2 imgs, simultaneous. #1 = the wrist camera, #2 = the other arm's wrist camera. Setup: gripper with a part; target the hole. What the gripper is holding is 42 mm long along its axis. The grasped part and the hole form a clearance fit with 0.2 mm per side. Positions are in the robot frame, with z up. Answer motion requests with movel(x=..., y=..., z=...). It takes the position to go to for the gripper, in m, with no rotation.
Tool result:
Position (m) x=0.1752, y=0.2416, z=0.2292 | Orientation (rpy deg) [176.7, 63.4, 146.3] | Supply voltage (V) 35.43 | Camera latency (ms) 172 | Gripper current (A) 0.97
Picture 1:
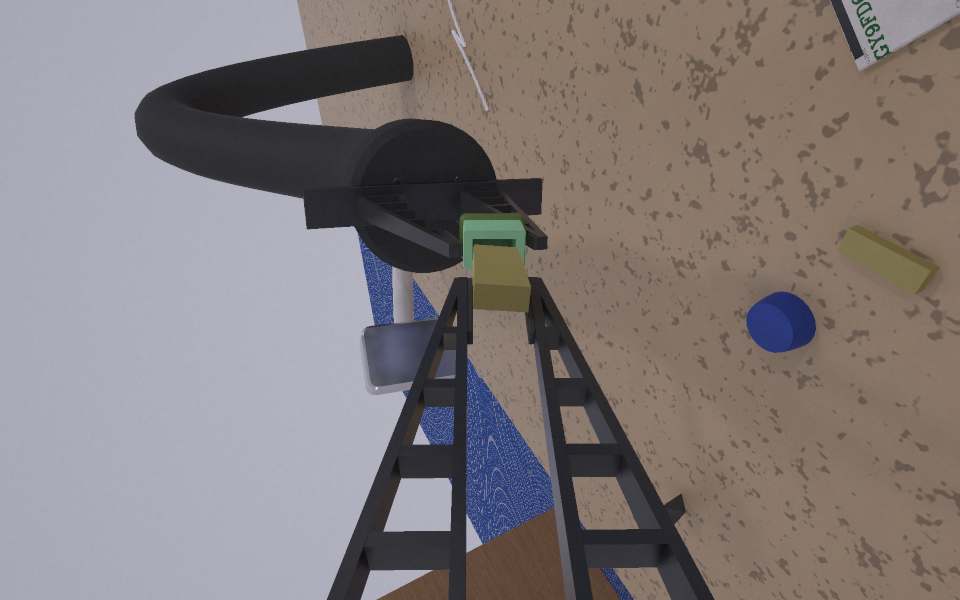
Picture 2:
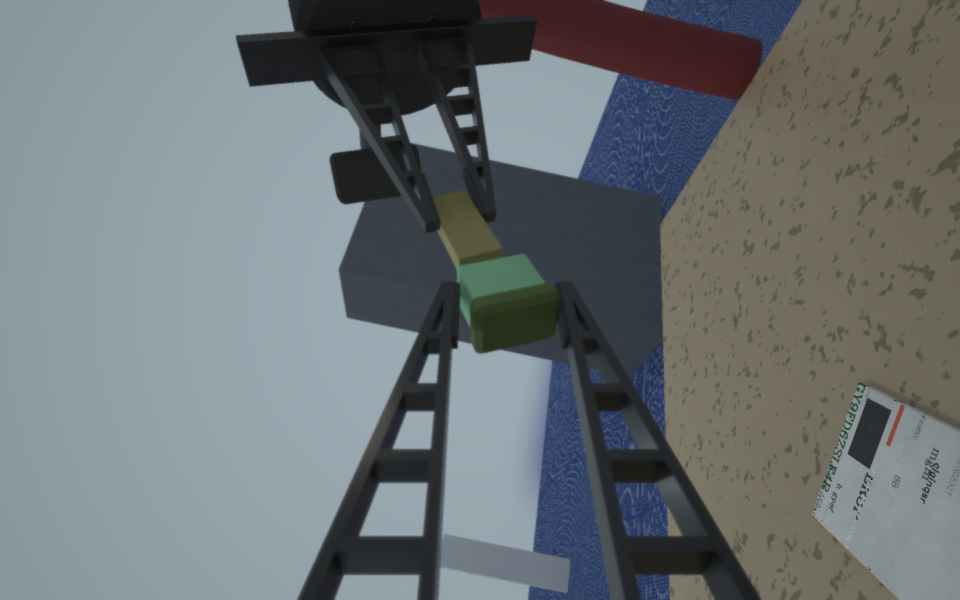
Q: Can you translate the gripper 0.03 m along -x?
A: movel(x=0.1452, y=0.2416, z=0.2292)
